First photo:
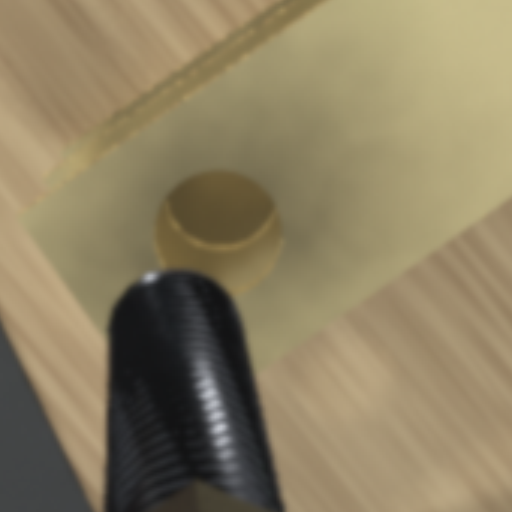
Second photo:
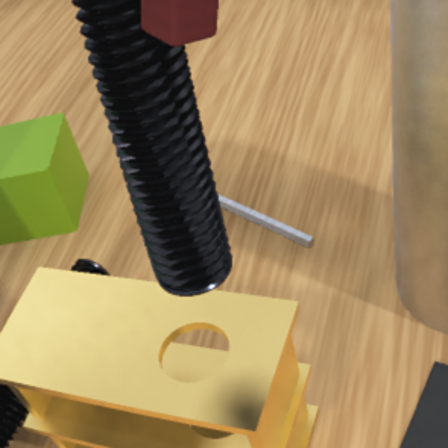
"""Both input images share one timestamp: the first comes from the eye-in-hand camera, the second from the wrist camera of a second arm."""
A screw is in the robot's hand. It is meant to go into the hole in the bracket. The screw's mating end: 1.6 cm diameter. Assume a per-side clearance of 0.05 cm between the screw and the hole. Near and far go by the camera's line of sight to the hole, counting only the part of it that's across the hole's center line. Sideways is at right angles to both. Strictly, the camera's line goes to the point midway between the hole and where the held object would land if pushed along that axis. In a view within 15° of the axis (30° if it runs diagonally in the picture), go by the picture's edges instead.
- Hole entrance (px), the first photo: (218, 233)
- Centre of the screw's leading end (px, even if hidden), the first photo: (175, 331)
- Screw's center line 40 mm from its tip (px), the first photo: (190, 484)
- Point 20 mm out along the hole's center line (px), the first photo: (214, 270)
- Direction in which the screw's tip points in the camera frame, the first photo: [-0.13, -0.12, 0.98]
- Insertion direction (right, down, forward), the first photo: [-0.05, -0.04, 1.00]
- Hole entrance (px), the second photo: (193, 351)
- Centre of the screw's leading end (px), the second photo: (194, 271)
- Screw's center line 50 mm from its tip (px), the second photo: (134, 40)
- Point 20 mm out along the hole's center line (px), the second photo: (171, 297)
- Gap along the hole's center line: 27.5 mm
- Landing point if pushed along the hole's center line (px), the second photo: (222, 349)
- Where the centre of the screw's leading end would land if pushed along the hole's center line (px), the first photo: (184, 272)

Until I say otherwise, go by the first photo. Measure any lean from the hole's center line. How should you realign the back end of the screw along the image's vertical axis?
Tilt it up

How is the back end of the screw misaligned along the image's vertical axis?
Tilted down

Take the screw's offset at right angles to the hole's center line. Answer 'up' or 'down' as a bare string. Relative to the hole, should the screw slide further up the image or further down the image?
up

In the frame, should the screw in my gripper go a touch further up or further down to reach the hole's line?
up

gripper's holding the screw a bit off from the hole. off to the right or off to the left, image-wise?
to the left

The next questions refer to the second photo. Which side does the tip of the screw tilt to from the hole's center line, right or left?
Left
